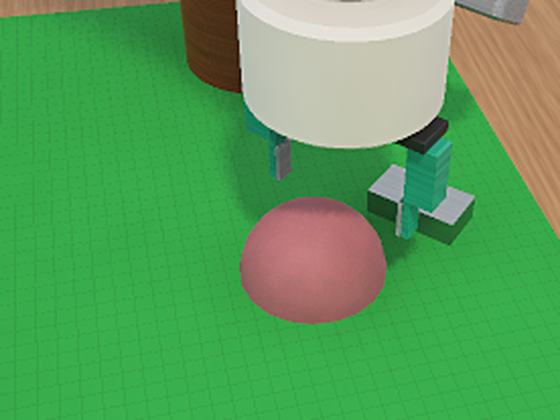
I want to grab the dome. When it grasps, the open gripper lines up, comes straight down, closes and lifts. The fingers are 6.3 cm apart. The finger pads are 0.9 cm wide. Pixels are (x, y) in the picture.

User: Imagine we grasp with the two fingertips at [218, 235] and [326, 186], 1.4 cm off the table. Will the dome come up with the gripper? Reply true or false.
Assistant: false
